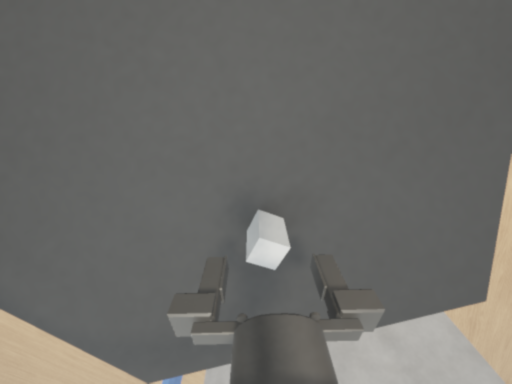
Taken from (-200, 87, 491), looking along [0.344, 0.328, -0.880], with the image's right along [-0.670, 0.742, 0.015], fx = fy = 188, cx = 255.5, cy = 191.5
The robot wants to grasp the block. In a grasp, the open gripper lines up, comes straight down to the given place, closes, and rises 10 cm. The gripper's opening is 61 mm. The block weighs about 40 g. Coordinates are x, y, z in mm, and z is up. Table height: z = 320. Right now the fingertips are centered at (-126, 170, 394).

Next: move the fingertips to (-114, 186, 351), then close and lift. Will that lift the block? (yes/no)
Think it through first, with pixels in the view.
Open fingertips: (238, 241) and (300, 240)
Their height above the table: 31 mm
Way in: clear.
The fingers overlap it by 13 mm from their tips.
Width at the pads: 37 mm
Once gripped, the pads press on it about 5° from head-on.
Weight: about 40 g
Center of mass: (266, 238), 5 mm horizontally from the middle of where it's gripped
The pads can hold that.
Answer: yes

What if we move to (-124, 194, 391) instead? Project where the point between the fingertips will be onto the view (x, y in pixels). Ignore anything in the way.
(289, 273)

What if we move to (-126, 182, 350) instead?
(274, 230)
